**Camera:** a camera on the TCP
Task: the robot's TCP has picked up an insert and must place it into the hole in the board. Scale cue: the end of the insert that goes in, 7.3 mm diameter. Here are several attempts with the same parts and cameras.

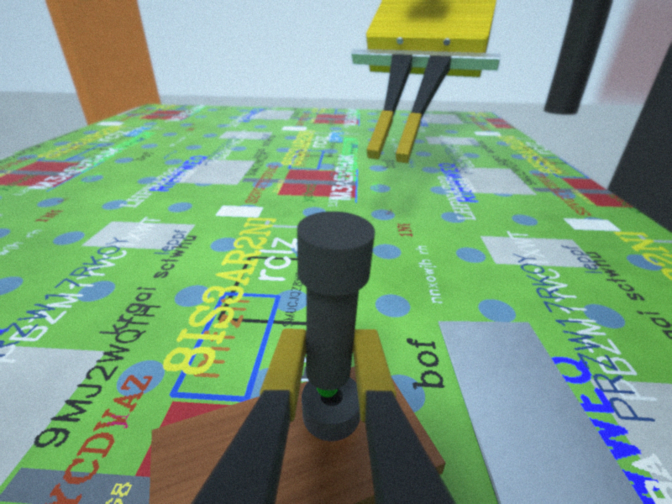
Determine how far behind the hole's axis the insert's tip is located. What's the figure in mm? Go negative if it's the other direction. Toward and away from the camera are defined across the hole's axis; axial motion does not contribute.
-0.6
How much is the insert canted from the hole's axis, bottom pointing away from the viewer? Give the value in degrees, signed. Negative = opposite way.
0
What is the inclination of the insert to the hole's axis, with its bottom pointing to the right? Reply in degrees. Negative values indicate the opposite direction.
-2
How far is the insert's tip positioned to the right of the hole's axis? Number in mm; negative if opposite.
-1.6
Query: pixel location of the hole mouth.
[331, 396]
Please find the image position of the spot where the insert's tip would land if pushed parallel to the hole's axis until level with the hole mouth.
[327, 397]
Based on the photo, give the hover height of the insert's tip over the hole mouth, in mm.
5.0

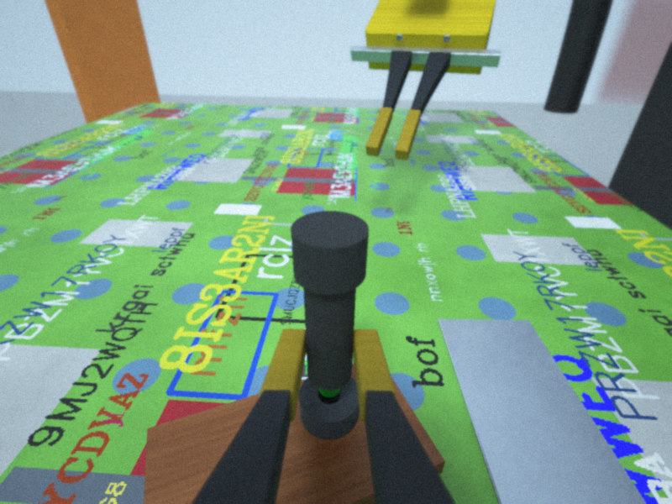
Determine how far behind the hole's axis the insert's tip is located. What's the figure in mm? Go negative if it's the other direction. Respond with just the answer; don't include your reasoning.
0.0
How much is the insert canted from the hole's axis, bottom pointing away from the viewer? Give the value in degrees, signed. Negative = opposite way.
0
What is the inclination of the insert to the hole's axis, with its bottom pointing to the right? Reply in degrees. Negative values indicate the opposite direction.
0
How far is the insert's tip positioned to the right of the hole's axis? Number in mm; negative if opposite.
0.0
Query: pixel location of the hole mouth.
[329, 394]
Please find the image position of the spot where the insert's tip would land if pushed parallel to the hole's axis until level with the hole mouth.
[329, 394]
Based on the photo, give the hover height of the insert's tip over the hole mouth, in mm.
2.8

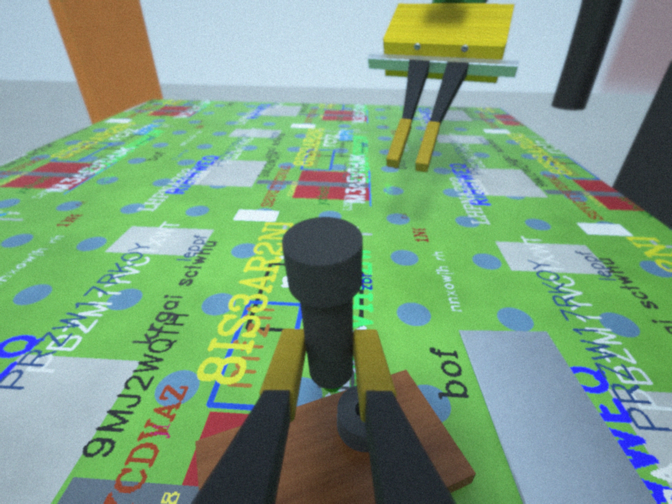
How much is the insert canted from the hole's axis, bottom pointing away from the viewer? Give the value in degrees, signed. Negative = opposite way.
+5
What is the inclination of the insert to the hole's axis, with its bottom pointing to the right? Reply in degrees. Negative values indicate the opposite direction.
+2
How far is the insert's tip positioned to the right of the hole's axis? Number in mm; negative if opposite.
-12.9
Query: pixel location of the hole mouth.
[365, 409]
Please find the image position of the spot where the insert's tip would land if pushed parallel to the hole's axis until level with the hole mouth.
[332, 407]
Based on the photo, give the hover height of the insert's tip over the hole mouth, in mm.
14.8

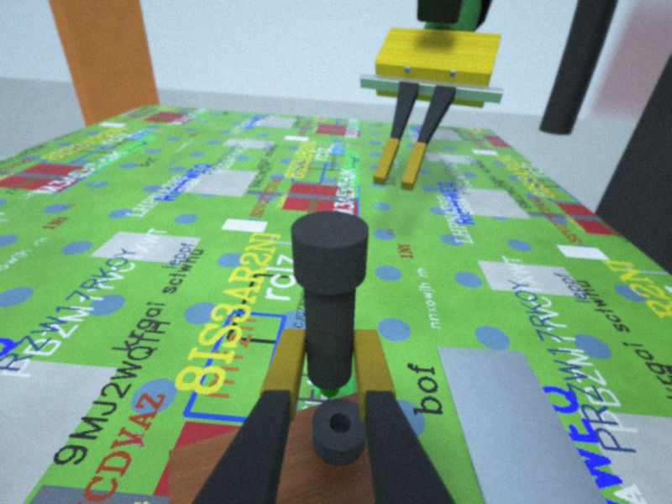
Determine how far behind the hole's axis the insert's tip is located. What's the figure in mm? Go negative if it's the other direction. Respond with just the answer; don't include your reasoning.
-1.2
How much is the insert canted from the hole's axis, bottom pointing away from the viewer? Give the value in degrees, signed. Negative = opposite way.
0
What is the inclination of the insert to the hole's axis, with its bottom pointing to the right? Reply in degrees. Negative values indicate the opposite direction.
+3
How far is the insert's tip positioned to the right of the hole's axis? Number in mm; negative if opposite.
-5.0
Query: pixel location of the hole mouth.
[340, 423]
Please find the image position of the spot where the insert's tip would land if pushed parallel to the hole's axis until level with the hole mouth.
[327, 424]
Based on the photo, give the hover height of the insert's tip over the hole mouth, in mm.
21.2

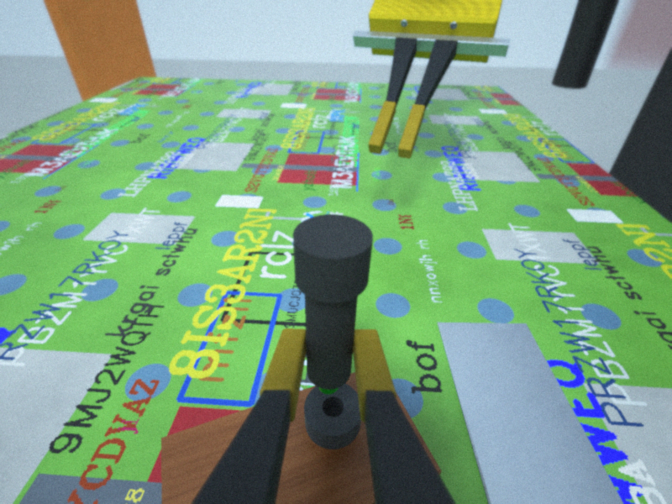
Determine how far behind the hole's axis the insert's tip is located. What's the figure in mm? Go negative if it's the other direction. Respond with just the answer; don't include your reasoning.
+0.8
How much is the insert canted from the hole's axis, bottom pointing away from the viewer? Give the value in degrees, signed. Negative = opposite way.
-1
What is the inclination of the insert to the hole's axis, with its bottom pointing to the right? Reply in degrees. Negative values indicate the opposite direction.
-1
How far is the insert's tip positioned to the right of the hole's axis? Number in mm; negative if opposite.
-1.7
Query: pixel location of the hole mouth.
[333, 406]
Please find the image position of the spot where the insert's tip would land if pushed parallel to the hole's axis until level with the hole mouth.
[328, 404]
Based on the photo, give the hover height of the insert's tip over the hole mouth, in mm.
12.6

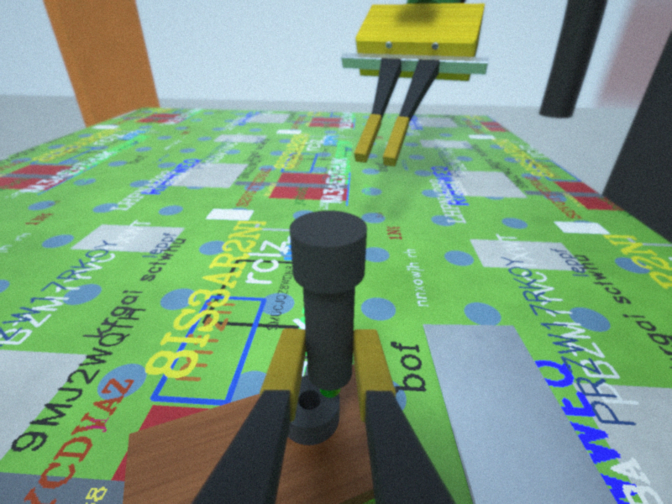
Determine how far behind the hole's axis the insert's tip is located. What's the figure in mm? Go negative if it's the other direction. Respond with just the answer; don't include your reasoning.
-0.5
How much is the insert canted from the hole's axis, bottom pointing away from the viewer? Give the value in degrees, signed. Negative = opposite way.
0
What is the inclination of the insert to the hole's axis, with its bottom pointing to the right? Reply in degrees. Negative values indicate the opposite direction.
+1
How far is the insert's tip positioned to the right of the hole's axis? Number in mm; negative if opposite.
+7.4
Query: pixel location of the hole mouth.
[309, 399]
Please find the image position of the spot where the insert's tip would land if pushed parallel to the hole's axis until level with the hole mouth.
[330, 400]
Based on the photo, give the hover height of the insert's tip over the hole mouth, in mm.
6.0

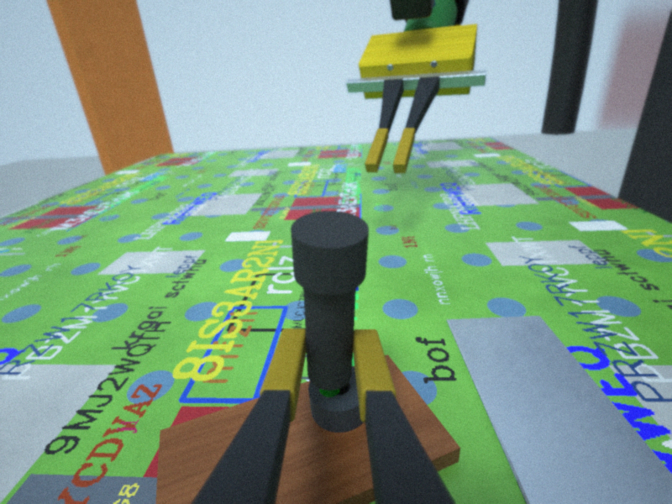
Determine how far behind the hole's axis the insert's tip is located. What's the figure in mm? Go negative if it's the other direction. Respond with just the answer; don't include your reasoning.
-1.4
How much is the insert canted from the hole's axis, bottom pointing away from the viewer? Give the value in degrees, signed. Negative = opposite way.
+7
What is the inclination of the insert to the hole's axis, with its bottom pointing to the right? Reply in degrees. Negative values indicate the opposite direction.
-4
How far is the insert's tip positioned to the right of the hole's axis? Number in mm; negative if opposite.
-3.3
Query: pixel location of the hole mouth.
[338, 386]
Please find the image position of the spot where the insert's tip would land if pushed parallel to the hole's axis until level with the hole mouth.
[329, 390]
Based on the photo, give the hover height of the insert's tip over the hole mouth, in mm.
0.6

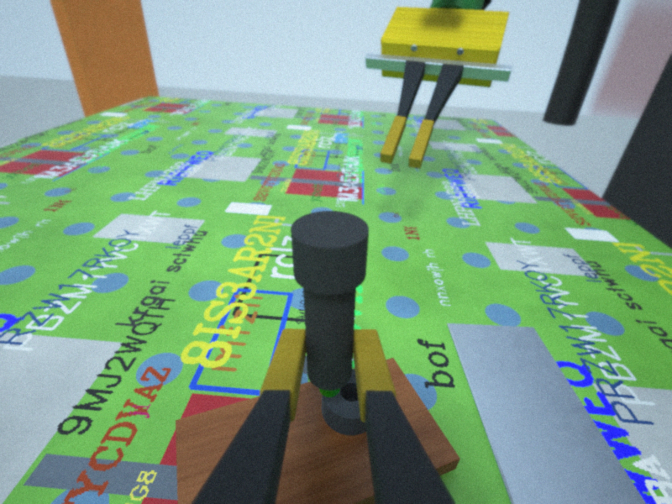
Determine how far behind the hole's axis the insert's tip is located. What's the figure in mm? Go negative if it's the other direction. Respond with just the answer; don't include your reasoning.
-5.5
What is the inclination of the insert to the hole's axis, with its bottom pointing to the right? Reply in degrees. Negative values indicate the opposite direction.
+2
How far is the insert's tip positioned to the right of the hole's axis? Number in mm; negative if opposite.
-8.0
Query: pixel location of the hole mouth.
[351, 392]
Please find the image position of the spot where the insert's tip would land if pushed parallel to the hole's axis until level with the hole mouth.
[328, 402]
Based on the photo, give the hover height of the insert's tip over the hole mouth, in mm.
7.7
